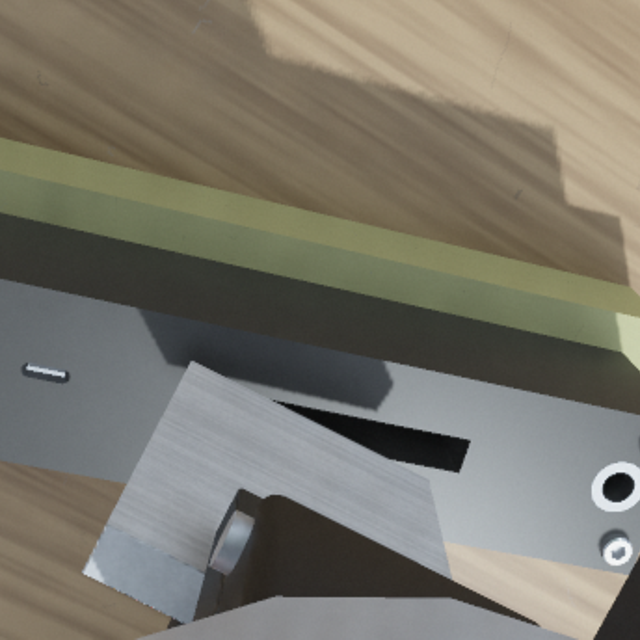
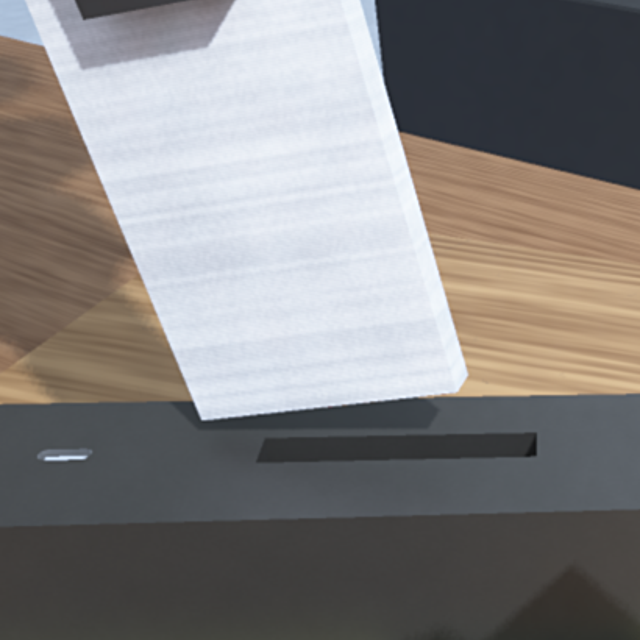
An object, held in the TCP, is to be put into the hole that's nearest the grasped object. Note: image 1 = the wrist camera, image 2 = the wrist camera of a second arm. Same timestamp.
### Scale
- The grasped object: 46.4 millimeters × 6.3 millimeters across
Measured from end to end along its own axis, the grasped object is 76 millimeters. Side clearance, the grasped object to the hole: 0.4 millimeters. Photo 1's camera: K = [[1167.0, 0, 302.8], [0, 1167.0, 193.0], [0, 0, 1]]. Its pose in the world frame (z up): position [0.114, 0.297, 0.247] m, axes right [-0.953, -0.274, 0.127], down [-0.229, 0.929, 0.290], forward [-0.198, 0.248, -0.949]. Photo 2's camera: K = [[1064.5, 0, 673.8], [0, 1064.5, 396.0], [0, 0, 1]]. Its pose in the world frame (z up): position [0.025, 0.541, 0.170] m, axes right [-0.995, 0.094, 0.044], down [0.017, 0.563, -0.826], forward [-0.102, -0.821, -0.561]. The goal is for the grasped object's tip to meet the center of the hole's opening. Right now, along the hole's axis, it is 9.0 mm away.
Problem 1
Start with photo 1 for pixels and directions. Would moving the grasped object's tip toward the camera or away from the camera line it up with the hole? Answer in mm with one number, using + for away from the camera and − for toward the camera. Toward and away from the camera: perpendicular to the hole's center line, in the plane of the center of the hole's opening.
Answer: +7

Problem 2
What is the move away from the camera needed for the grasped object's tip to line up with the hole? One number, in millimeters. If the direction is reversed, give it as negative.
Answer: +7

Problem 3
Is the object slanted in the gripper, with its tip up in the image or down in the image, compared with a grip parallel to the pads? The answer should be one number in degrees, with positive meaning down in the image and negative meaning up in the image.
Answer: 0.0

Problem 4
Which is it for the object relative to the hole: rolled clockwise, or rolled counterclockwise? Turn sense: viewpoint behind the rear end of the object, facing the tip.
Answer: Clockwise

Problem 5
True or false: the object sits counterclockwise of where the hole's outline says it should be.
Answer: False.

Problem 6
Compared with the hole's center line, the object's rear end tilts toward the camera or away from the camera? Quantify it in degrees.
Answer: Toward, 13.6°

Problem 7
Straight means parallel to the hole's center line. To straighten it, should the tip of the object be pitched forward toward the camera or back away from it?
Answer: The tip should be pitched forward toward the camera.

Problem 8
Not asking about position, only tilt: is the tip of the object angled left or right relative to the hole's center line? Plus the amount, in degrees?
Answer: Right, 5.4°

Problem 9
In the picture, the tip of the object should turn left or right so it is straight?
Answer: left

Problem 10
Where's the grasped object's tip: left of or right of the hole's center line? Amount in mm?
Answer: Left, 8 mm
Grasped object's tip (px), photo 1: (302, 435)
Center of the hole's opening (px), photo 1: (346, 433)
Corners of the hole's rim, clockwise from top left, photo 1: (227, 390), (471, 440), (459, 473), (217, 426)
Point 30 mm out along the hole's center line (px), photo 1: (377, 524)
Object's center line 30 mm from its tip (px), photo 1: (296, 496)
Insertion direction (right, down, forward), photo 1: [-0.13, -0.29, 0.95]
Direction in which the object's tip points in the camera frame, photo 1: [0.03, -0.09, 1.00]
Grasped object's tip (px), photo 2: (334, 398)
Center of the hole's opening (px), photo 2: (400, 447)
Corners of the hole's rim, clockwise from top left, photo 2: (264, 437), (537, 432), (536, 456), (255, 463)
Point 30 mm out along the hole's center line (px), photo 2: (381, 296)
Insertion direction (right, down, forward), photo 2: [-0.04, 0.83, 0.56]
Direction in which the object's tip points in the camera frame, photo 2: [0.17, 0.88, 0.44]
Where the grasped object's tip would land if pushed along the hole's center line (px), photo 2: (341, 440)
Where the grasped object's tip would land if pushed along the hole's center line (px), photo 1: (296, 411)
